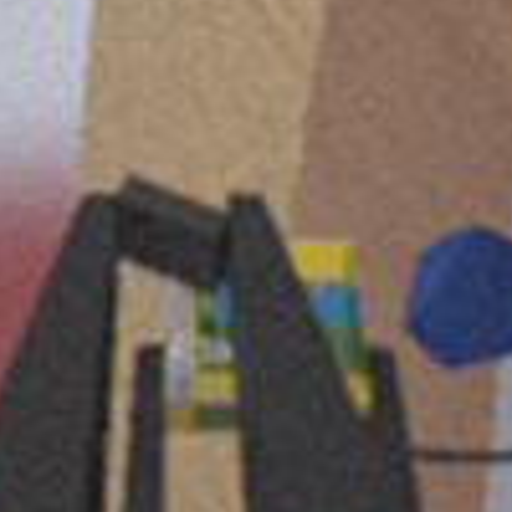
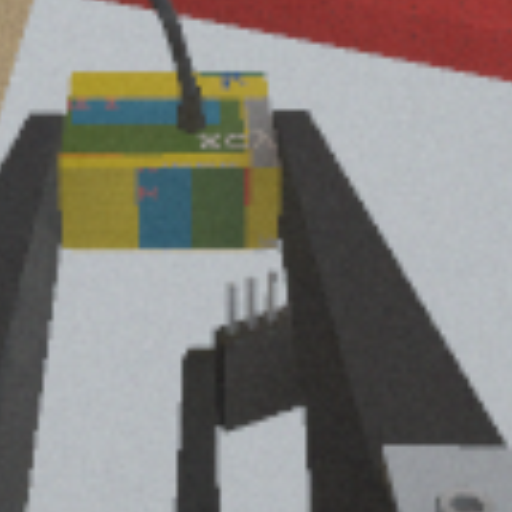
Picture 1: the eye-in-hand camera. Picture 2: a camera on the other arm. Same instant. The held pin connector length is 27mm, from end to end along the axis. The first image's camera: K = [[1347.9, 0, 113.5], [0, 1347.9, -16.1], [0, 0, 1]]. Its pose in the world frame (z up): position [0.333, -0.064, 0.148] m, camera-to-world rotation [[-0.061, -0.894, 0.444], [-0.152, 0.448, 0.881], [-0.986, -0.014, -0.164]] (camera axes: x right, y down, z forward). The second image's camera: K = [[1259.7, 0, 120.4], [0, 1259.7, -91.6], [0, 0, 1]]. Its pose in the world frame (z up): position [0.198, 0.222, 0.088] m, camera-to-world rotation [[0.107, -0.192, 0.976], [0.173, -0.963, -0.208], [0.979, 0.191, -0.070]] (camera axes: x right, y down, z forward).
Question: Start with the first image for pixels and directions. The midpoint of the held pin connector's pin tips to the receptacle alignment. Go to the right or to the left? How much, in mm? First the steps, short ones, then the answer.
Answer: Tip at (172, 293), receptacle at (243, 326)
Gap along the axis ≈ 11.3 mm
Pushed straight in, it lands at (172, 325)
Its miss has a component of 70.5 px to the left
Scale that way ≈ 6.49 px/mm
Offset = 70.5 / 6.49 = 10.9 mm
So: Right, 10.9 mm
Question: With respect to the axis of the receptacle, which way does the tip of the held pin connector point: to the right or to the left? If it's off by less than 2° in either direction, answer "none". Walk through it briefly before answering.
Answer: Tip at (172, 293)
20 mm back along its center line: (172, 230)
If it were straight, that would be at (172, 230)
The difference has a component of 0.0 px to the left
At about 7.34 px/mm, that's 0.0 / 7.34 = 0.0 mm
Its rear end leans asin(0.0 / 20) = 0° that way
So: none
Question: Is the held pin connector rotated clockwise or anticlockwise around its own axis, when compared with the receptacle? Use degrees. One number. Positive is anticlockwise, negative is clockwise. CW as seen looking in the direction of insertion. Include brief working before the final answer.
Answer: Across its tip, its midline runs from (137, 278) to (208, 309)
Matched to the receptacle, that would run from (133, 293) to (211, 293)
So it's rolled about 24° clockwise
So: -24
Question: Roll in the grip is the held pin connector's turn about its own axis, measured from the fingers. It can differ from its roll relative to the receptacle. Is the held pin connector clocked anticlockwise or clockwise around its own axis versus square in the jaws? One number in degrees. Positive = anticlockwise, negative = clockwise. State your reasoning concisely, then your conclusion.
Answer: Across its tip, its midline runs from (137, 278) to (208, 309)
Square in the fingers, that would run from (133, 293) to (211, 293)
So it's rolled about 24° clockwise
So: -24
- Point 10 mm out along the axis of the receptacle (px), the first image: (246, 298)
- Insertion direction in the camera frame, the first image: [0.04, 0.61, 0.79]
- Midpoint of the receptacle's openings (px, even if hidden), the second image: (191, 215)
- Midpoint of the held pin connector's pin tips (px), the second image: (261, 275)
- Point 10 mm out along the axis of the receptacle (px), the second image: (191, 269)
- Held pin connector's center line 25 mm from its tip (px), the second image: (259, 400)
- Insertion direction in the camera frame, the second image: [-0.03, -0.92, -0.38]
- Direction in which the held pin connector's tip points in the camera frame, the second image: [-0.03, -0.92, -0.38]
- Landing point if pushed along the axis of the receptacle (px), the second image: (263, 214)
